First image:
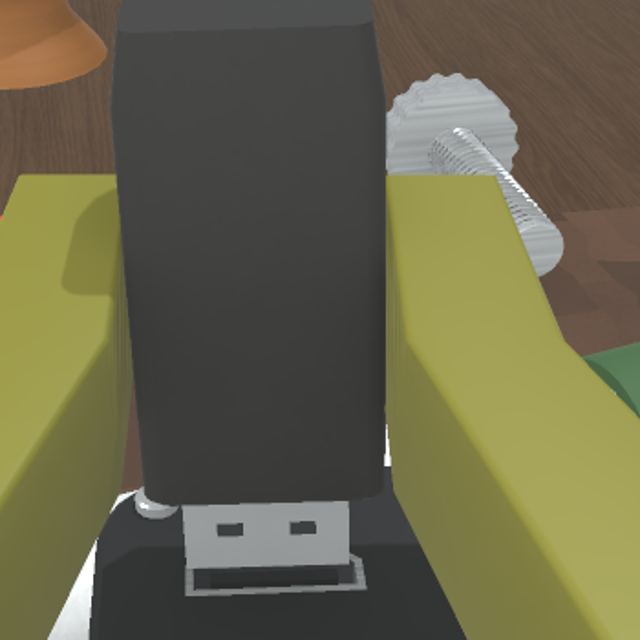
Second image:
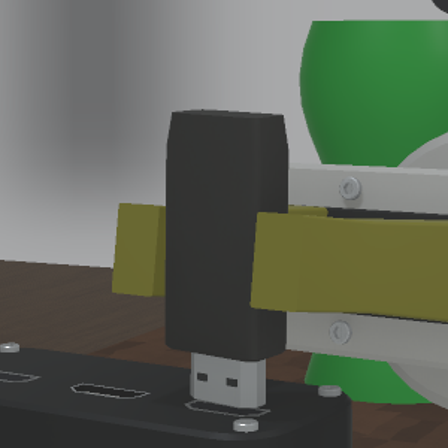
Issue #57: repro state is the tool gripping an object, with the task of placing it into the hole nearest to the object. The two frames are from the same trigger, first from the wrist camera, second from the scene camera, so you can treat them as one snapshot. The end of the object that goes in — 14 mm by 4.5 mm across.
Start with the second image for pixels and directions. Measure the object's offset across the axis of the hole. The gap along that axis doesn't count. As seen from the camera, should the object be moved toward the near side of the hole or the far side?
far
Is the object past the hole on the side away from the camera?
No
